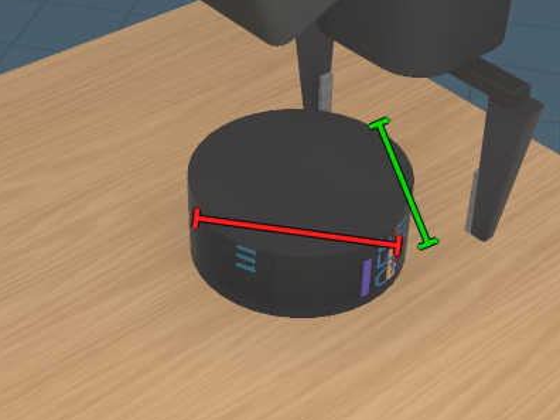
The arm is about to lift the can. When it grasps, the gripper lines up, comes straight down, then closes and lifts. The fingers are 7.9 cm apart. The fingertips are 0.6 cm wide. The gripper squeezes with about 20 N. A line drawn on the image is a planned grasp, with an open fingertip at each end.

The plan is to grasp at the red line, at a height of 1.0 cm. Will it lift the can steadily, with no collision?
No
